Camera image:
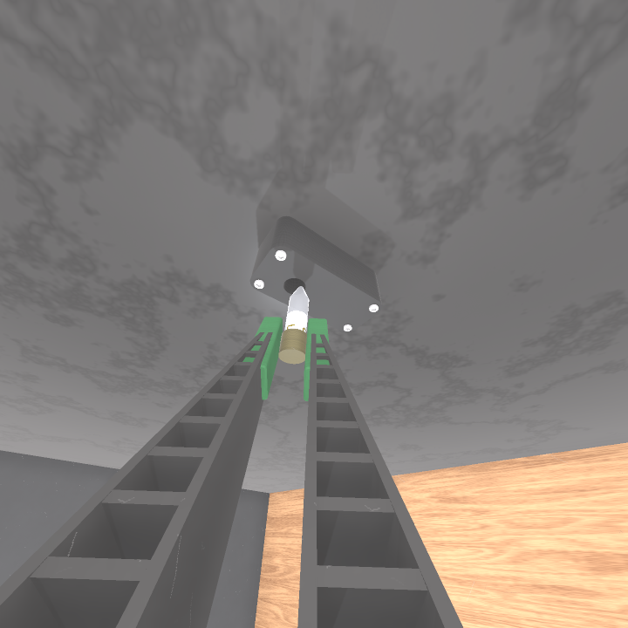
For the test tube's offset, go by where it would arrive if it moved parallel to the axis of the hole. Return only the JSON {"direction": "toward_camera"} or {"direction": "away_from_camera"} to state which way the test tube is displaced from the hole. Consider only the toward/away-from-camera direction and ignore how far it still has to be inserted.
{"direction": "toward_camera"}
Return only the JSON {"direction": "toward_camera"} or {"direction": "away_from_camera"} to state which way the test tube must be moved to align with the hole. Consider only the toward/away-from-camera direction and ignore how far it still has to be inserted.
{"direction": "away_from_camera"}
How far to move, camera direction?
1.5 mm away from the camera.
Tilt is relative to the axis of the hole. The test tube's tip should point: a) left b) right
a
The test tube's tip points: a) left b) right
b
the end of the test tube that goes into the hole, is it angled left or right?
right
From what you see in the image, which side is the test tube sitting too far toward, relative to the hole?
The right
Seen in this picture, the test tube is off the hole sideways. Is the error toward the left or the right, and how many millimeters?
Toward the right, 3.3 mm
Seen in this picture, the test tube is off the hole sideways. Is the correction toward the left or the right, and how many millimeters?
Toward the left, 3.3 mm
